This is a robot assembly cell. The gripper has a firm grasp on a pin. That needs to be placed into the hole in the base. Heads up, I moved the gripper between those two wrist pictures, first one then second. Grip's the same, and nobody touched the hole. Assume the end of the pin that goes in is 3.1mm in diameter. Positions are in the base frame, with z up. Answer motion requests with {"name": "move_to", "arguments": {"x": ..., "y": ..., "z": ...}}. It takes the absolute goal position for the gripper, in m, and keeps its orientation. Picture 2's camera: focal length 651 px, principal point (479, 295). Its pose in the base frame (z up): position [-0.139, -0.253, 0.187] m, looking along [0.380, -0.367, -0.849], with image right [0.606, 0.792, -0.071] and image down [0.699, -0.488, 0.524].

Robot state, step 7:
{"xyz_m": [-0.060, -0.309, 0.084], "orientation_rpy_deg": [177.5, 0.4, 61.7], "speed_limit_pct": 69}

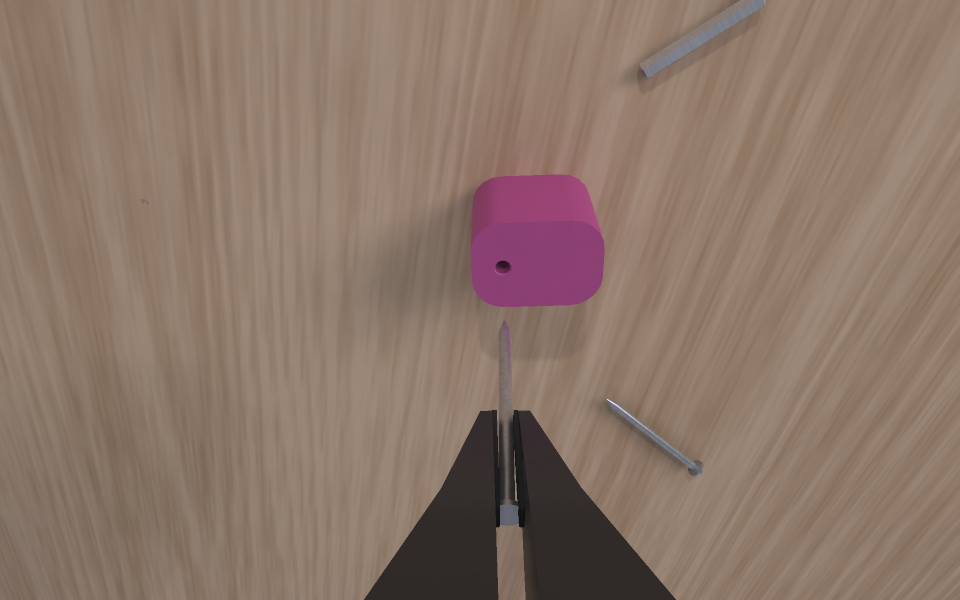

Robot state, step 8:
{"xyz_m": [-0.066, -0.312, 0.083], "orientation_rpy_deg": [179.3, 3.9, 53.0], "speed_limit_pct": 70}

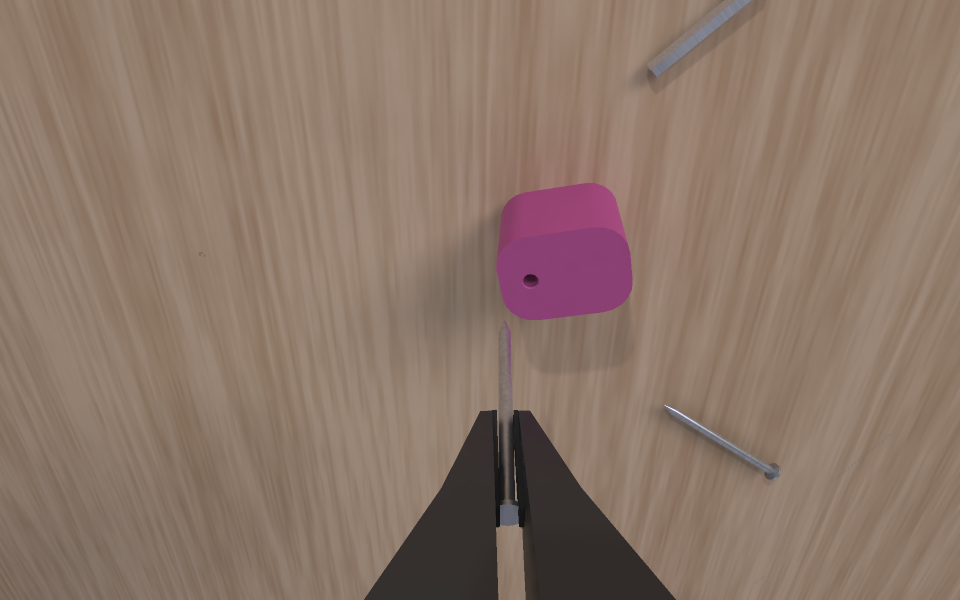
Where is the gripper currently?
[-0.066, -0.312, 0.083]

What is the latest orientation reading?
[179.3, 3.9, 53.0]

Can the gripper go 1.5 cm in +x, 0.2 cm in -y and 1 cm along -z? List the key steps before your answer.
Now at [-0.066, -0.312, 0.083]
Move by [0.015, -0.002, -0.010]
x: -0.066 + 0.015 = -0.051
y: -0.312 - 0.002 = -0.314
z: 0.083 - 0.010 = 0.073
Answer: {"name": "move_to", "arguments": {"x": -0.051, "y": -0.314, "z": 0.073}}

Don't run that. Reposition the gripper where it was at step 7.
{"name": "move_to", "arguments": {"x": -0.060, "y": -0.309, "z": 0.084}}
